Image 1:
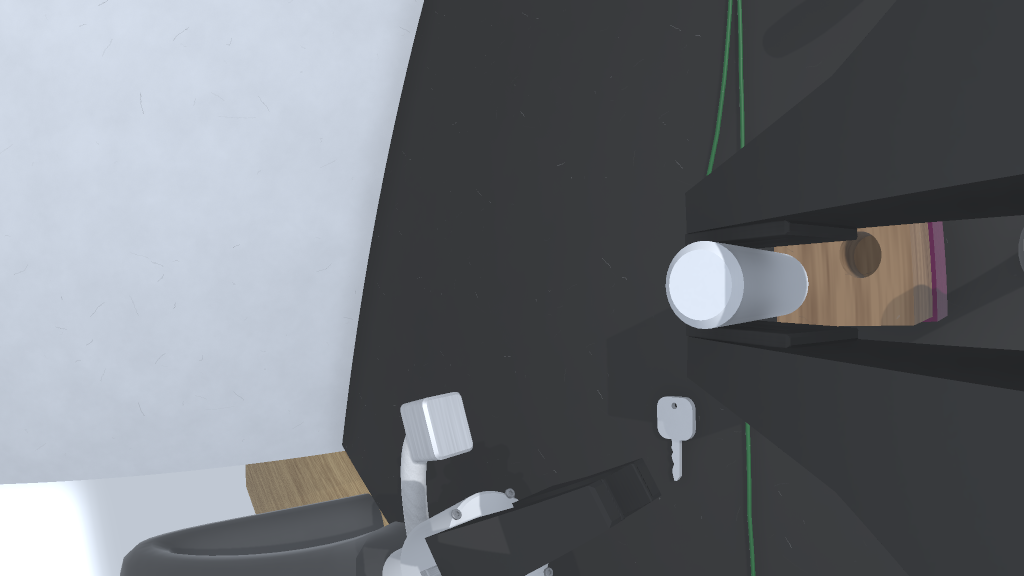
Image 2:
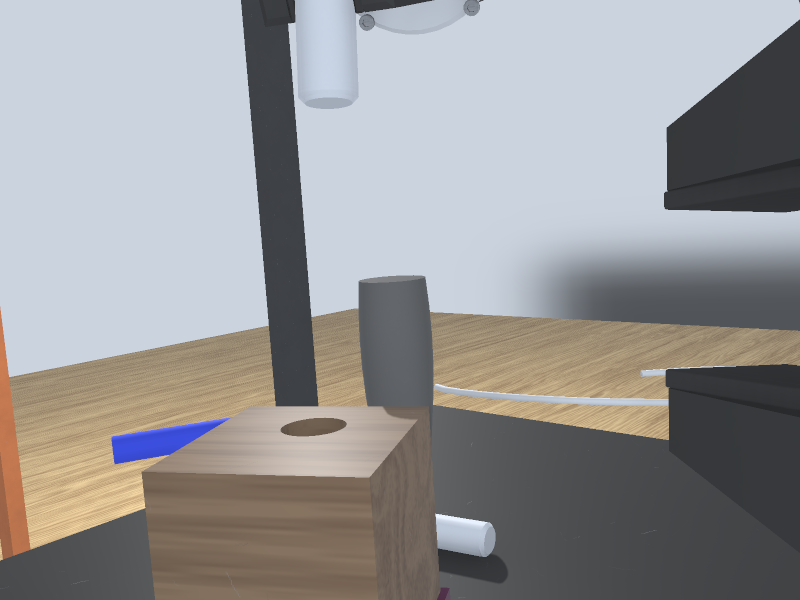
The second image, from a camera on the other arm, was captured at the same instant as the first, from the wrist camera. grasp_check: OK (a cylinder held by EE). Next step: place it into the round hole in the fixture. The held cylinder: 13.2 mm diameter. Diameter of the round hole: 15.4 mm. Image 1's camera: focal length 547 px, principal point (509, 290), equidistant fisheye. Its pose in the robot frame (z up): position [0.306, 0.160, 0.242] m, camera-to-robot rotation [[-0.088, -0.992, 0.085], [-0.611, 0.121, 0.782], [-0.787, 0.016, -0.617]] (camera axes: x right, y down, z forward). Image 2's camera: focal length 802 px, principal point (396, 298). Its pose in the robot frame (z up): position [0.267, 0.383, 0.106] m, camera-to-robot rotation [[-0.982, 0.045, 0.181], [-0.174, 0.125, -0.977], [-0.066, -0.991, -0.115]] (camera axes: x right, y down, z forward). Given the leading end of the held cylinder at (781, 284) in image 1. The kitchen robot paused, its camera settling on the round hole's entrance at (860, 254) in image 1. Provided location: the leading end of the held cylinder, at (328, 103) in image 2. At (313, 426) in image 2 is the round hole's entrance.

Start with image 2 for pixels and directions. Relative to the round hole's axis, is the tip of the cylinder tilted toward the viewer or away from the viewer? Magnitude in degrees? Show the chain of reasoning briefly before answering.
If it were straight, the cylinder would be seen about 97° from end-on
It's seen about 104° from end-on
Its back end leans 104 - 97 = 7° away from the viewer, so its tip points toward the viewer
Final answer: toward, 7°

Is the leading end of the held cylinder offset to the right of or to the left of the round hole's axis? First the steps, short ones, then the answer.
Tip at (328, 103), round hole at (313, 426)
Gap along the axis ≈ 72.8 mm
Pushed straight in, it lands at (352, 426)
Its miss has a component of 39.1 px to the right
Scale that way ≈ 4.35 px/mm
Offset = 39.1 / 4.35 = 9.0 mm
Final answer: right

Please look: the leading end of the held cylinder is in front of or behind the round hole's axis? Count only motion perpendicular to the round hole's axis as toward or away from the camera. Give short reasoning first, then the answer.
Image 2: tip at (328, 103), round hole at (313, 426)
Image 1: tip at (781, 284), round hole at (860, 254)
Let g be the gap along the axis, d the offset away from image 2's camera, and s the offset to the right in image 2
s ≈ 9.0 mm
In image 2 it looks 69.6 mm out along the axis: 0.96 g + 0.26 d - 0.01 s = 69.6
In image 1 it looks 16.5 mm out along the axis: 0.26 g - 0.81 d - 0.52 s = 16.5
Solving: g = 73.3 mm, d = -2.6 mm
Final answer: in front

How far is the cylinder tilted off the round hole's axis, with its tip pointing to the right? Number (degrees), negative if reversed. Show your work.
Tip at (328, 103)
20 mm back along its center line: (325, 12)
If it were straight, that would be at (321, 9)
The difference has a component of 3.8 px to the right
At about 4.6 px/mm, that's 3.8 / 4.6 = 0.8 mm
Its back end leans asin(0.8 / 20) = 2° that way, so its tip points to the left
Final answer: -2
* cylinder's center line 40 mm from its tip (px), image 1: (706, 284)
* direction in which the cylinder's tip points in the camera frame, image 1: [0.71, -0.01, 0.70]
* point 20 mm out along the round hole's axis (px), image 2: (306, 341)
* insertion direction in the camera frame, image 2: [0.07, 0.99, 0.12]
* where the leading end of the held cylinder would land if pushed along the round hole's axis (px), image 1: (864, 282)
